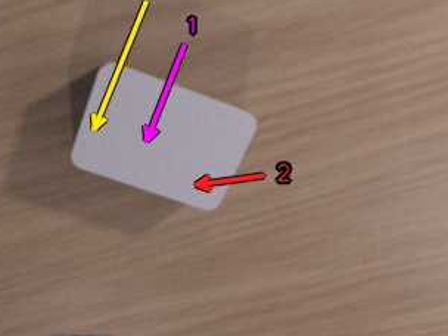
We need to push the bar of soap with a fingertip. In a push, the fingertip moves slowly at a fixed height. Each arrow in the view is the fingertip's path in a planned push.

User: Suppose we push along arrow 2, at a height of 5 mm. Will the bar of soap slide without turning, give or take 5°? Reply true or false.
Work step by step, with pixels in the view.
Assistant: The push goes from (262, 175) to (196, 184).
In the view, it goes mostly left.
The center of mass is at (159, 136).
The push's line passes below the center of mass.
Pushing left, below the center of mass, turns it clockwise.
Answer: false
